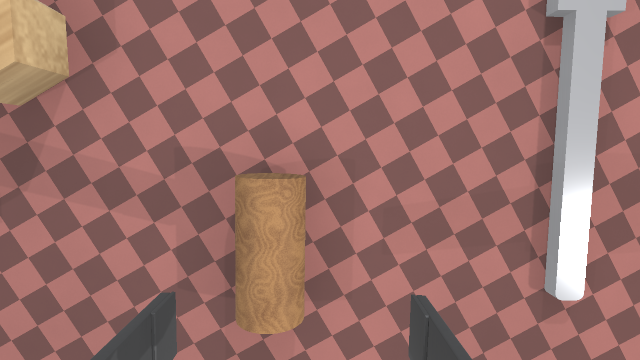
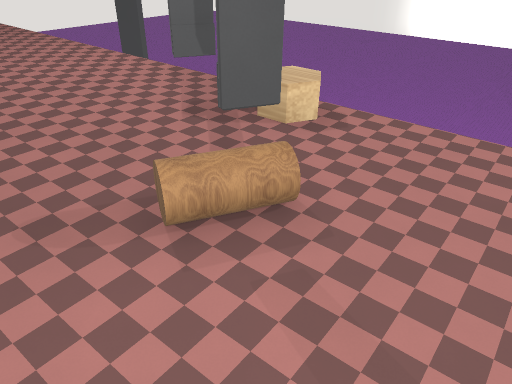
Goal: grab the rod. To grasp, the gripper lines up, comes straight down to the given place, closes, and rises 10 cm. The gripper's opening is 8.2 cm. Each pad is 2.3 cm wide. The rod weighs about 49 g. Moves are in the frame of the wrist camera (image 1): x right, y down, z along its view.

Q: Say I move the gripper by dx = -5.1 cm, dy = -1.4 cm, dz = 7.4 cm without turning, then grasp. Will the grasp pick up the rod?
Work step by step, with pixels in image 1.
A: Open fingertips: (138, 244) and (285, 246)
Their height above the table: 0.8 cm
Way in: a finger hits the rod at (280, 284).
Answer: No

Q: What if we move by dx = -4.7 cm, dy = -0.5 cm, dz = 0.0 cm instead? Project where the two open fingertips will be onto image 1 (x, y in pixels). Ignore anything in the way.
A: (42, 307) and (276, 310)

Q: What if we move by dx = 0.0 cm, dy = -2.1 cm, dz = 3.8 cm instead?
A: (210, 243) and (388, 245)
